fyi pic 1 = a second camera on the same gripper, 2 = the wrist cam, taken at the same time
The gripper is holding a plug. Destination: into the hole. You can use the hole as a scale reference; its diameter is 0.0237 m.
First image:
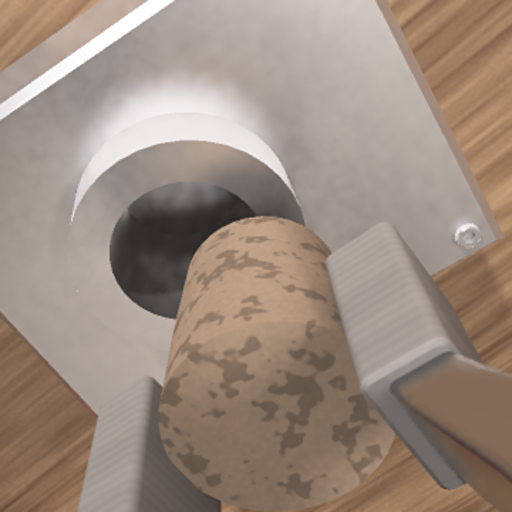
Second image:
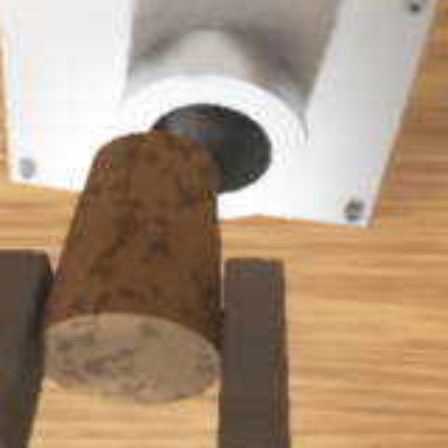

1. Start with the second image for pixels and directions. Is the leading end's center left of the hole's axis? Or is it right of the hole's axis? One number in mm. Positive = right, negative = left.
-8.7
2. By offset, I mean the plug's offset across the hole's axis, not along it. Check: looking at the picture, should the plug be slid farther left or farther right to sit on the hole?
Farther right
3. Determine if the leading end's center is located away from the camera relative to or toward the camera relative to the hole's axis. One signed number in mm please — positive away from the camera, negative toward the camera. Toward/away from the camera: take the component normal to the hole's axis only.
-4.6
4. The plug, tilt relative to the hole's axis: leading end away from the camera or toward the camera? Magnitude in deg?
4.3° toward
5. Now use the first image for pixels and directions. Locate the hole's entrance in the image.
[188, 254]
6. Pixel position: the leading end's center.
[262, 286]
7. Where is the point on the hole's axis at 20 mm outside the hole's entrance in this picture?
[195, 328]
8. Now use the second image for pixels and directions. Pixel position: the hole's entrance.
[208, 151]
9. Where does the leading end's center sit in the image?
[154, 173]
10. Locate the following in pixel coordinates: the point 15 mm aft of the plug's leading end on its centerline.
[142, 257]
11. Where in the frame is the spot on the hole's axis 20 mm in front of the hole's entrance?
[196, 246]
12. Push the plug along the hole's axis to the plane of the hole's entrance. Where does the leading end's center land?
[163, 125]
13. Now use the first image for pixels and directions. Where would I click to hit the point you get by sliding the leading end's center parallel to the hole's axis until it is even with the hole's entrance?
[252, 250]
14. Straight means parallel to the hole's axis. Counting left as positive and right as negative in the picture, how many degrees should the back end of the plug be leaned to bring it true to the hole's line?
-4.2°
